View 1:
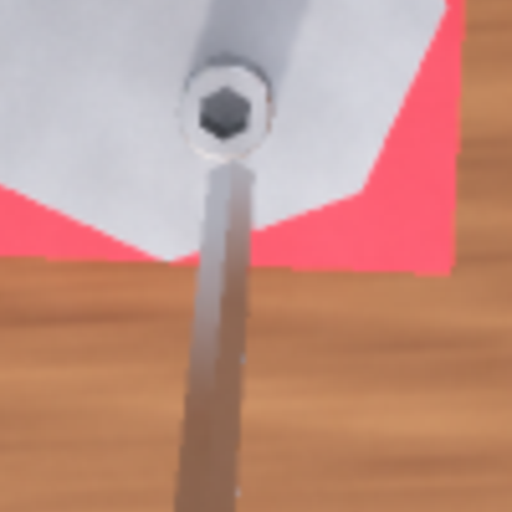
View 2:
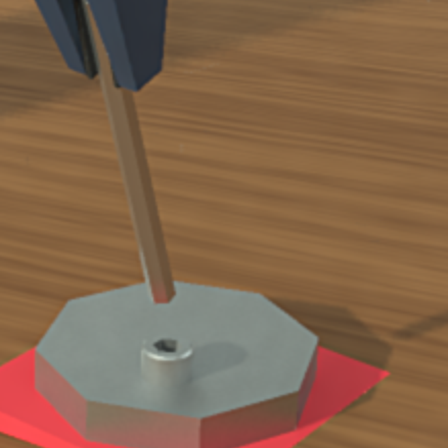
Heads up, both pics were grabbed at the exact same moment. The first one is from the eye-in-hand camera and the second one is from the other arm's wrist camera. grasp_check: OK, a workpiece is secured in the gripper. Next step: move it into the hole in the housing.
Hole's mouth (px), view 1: (225,113)
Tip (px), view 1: (231,181)
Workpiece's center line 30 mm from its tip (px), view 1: (213,410)
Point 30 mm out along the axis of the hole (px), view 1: (210,195)
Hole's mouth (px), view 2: (167,345)
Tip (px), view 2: (162,296)
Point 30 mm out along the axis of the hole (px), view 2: (173,190)
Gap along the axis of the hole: 11.4 mm
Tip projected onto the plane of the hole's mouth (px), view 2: (160,355)
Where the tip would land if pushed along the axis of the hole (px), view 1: (235,151)
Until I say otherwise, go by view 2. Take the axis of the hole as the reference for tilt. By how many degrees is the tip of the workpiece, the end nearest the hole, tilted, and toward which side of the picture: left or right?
11° to the right
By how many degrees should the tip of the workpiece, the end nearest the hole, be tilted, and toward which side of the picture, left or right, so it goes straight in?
11° to the left
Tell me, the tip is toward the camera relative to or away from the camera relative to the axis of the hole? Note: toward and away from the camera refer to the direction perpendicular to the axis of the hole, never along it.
Toward
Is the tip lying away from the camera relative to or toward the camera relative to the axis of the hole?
Toward
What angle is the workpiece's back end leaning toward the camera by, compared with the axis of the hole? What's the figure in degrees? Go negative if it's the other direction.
15
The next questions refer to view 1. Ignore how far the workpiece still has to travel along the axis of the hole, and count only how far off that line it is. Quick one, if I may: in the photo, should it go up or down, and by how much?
Up, 3.5 mm
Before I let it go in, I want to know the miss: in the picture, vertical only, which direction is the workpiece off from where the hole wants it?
Down
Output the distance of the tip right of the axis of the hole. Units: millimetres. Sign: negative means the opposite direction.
1.0
